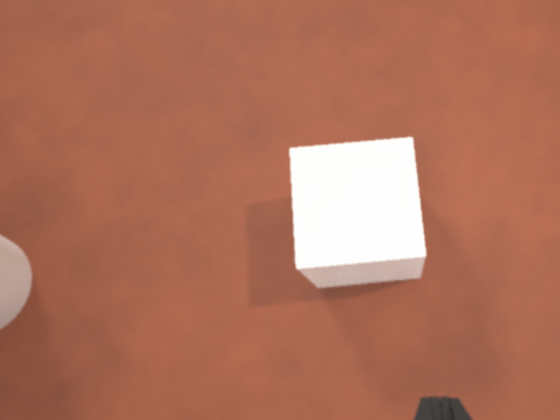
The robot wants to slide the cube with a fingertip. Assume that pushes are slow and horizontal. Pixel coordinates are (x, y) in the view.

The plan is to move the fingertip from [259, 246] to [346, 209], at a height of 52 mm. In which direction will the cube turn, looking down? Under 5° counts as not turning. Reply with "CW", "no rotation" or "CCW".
no rotation
